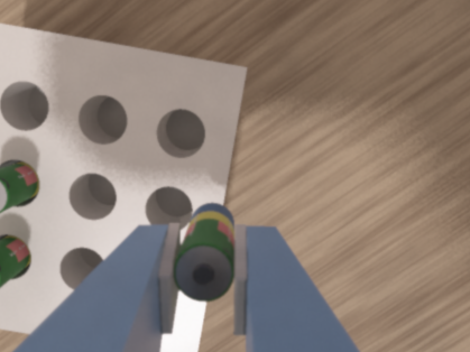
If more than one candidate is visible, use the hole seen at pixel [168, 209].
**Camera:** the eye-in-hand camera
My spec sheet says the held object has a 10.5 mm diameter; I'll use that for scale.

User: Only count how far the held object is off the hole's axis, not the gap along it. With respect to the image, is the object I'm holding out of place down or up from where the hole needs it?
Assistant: up
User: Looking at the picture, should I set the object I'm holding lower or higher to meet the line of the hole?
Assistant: lower
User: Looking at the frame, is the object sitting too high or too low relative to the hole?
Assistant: Too high
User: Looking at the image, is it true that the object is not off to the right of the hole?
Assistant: No
